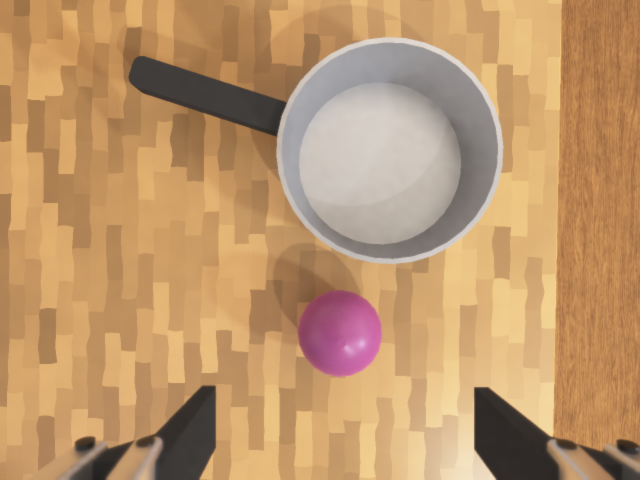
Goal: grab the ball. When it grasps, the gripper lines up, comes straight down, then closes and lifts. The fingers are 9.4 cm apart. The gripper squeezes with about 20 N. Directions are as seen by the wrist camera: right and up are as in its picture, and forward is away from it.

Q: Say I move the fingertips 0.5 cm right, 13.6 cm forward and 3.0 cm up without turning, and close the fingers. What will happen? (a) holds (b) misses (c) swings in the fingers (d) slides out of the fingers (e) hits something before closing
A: d

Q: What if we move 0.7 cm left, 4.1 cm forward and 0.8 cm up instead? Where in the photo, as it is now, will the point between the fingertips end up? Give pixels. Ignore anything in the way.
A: (324, 361)
